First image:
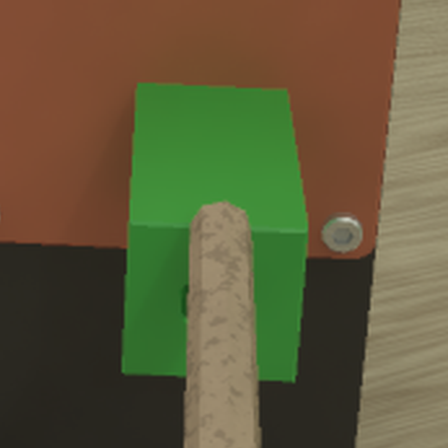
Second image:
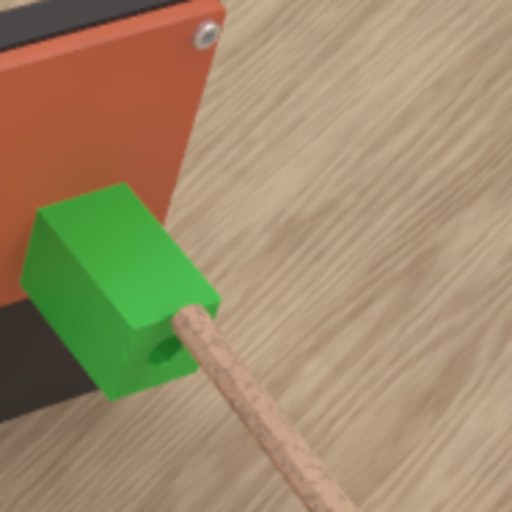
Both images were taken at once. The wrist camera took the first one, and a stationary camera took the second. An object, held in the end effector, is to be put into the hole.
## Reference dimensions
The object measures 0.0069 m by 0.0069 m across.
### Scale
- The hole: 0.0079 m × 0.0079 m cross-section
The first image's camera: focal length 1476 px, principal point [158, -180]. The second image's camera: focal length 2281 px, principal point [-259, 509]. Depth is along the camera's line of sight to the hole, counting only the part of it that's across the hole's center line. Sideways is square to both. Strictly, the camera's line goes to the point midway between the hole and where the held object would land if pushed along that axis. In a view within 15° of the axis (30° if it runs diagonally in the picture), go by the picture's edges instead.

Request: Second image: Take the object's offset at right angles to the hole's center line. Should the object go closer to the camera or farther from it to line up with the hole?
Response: Farther
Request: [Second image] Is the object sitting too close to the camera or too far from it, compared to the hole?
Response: Too close
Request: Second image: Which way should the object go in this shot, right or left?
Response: It should go left.
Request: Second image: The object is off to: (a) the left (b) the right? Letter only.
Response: b
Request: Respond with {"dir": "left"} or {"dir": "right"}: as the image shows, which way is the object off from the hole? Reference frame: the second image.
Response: {"dir": "right"}
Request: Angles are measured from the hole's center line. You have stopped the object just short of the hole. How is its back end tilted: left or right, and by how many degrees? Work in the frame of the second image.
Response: Left, 2°
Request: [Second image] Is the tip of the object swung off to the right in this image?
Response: Yes.
